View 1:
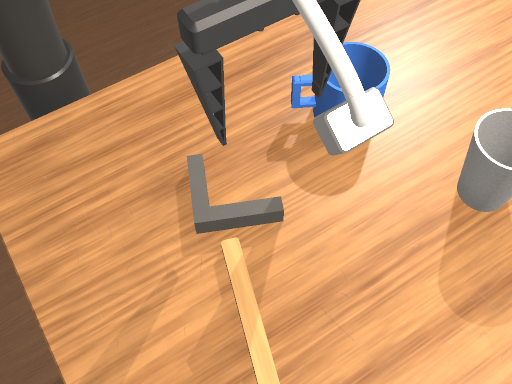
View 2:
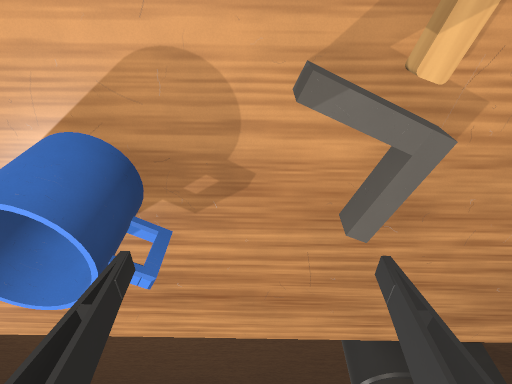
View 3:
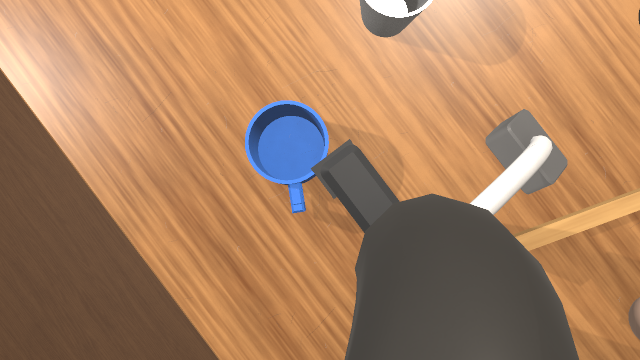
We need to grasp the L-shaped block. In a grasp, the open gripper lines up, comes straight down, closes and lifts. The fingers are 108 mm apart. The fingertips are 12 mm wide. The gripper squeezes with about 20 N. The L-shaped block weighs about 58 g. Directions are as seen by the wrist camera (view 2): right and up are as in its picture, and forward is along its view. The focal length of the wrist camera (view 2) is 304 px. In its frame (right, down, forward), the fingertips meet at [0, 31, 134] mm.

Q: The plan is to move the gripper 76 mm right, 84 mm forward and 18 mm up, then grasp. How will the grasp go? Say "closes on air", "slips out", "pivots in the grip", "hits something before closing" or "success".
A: success

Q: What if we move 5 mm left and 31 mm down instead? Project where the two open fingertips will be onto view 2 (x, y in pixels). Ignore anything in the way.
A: [121, 329] and [366, 334]

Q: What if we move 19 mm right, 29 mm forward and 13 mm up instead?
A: [190, 224] and [391, 228]

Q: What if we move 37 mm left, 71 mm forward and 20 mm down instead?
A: [120, 267] and [280, 270]

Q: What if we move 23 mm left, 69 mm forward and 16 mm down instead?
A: [139, 260] and [301, 263]
